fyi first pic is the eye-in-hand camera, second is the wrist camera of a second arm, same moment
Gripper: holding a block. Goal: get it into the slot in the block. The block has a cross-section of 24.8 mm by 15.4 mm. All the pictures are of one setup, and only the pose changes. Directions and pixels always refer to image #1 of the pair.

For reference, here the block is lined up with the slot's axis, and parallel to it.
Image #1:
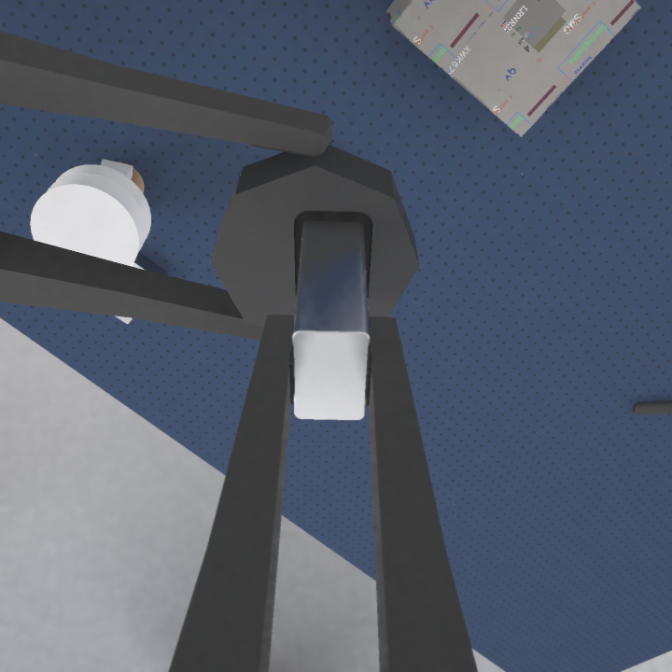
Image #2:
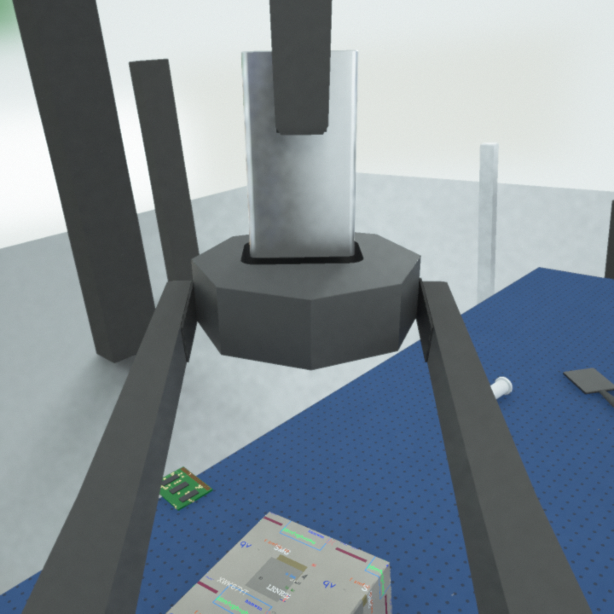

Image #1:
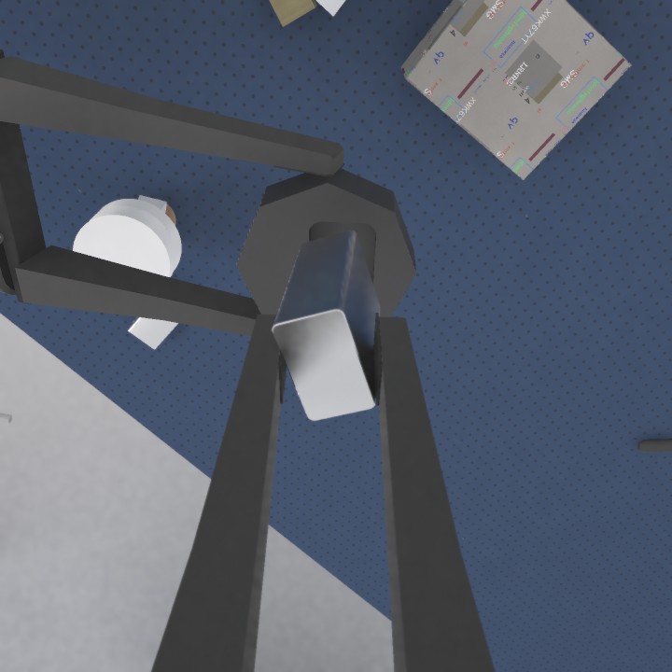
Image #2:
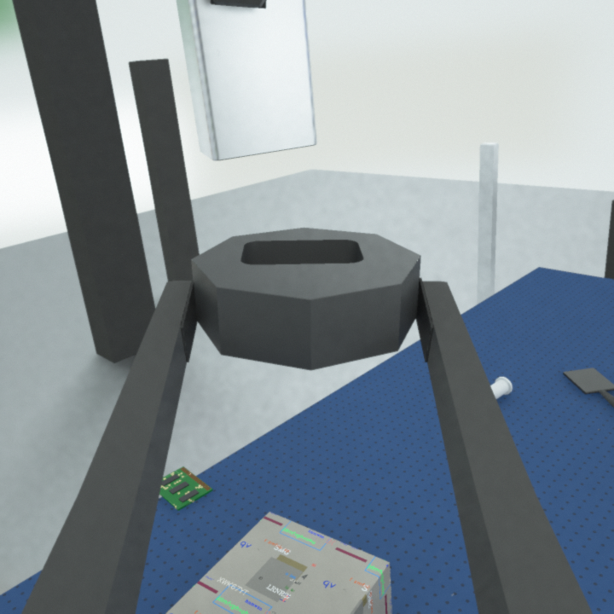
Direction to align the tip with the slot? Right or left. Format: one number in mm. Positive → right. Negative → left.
-0.2

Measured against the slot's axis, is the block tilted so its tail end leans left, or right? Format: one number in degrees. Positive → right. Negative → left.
-3

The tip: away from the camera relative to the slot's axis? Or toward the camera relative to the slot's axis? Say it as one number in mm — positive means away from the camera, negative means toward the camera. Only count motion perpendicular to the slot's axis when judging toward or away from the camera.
-9.9

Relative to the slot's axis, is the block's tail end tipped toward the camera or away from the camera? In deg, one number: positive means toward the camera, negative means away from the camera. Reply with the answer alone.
5

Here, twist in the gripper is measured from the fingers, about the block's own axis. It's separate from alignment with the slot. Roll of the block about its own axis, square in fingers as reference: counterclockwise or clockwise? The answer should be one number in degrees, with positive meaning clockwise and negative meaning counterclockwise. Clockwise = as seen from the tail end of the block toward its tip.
-19

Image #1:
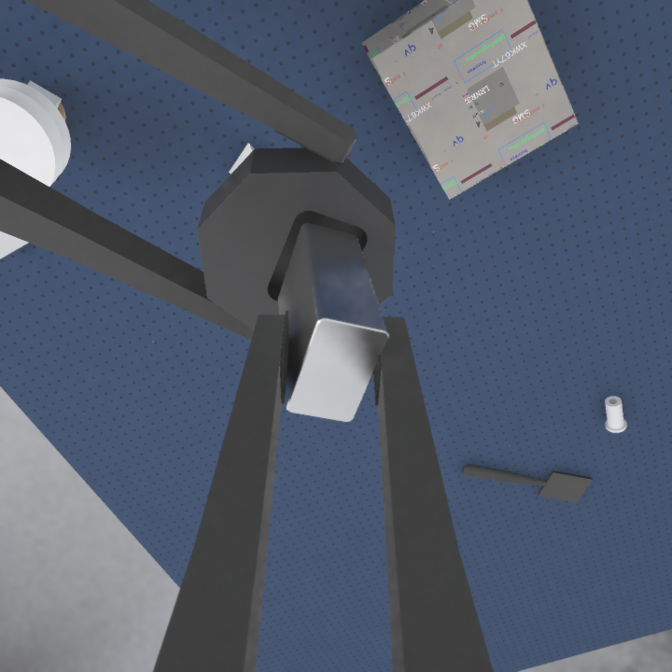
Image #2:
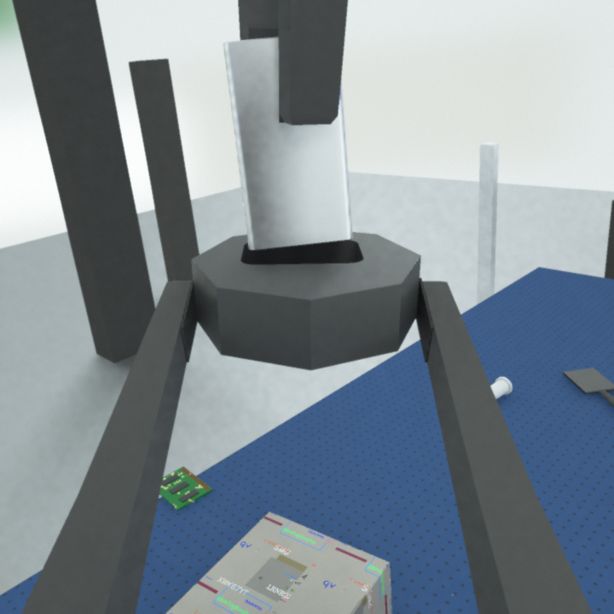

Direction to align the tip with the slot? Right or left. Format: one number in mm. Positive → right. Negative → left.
-0.2

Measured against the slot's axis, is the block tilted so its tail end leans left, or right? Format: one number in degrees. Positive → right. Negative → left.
5

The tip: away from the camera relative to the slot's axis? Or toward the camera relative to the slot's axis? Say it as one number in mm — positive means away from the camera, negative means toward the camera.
-0.5

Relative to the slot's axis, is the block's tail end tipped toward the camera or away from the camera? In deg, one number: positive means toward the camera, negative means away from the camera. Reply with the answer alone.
3

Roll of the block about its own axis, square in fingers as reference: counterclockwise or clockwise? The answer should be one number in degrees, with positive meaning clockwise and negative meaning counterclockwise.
17

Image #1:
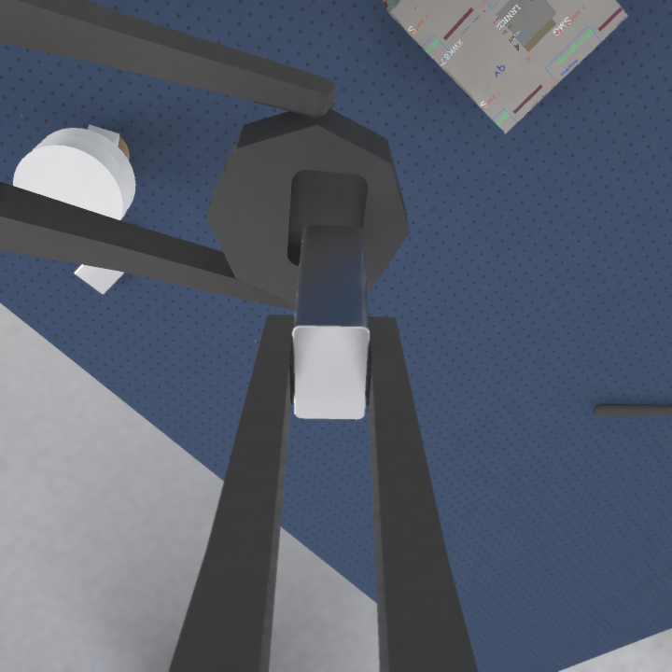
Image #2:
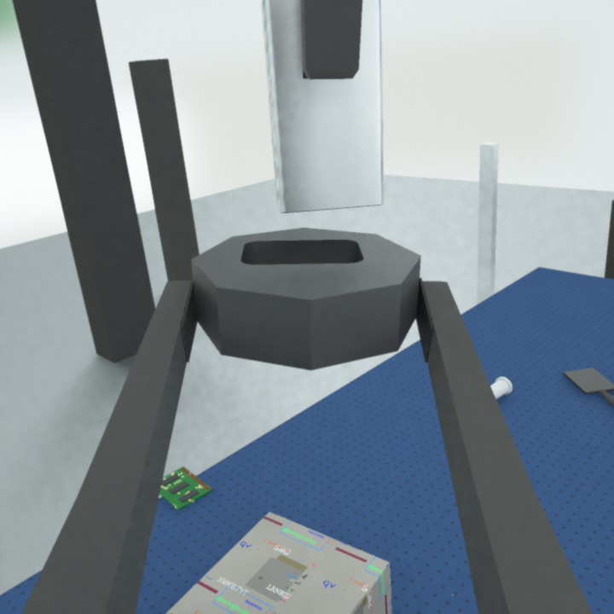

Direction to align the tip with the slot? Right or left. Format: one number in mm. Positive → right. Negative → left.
-2.0

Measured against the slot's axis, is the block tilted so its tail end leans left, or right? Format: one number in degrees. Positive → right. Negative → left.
0

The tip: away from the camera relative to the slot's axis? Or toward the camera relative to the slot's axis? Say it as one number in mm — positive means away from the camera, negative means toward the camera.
6.9

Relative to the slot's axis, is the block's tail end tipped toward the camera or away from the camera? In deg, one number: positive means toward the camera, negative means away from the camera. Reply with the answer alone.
3

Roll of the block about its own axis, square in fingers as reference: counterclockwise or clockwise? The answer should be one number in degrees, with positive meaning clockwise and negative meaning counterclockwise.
0

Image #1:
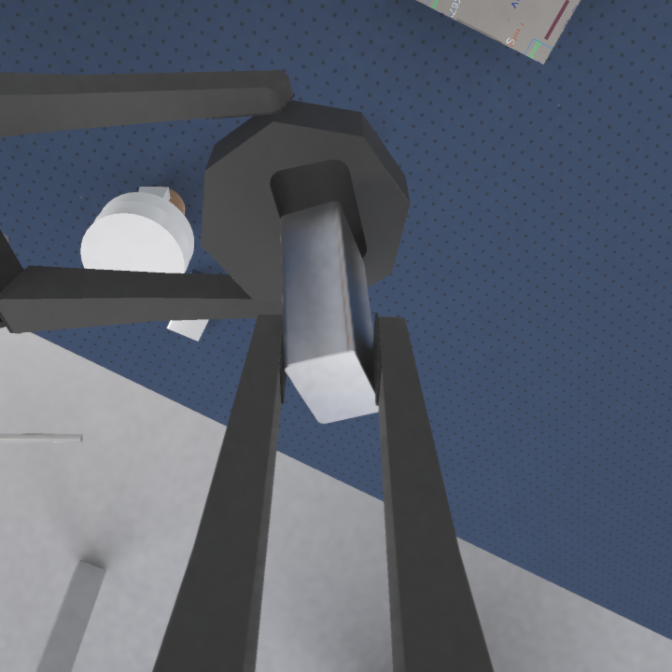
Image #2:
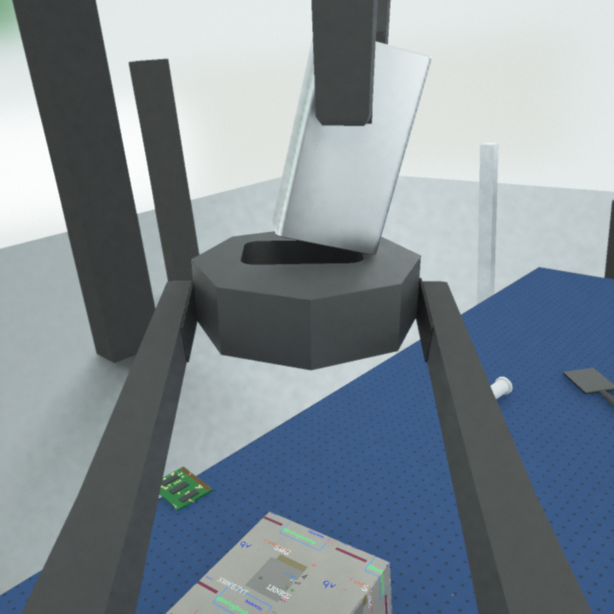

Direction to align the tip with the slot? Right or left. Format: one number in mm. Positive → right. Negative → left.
-1.3

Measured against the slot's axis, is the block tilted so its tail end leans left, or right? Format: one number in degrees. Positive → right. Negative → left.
5

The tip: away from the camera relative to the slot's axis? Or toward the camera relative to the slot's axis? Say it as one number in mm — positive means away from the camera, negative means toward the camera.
5.1

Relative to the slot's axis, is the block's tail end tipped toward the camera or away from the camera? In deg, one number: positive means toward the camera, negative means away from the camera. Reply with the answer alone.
-13

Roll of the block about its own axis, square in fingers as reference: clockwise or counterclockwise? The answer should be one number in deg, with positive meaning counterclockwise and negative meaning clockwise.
18
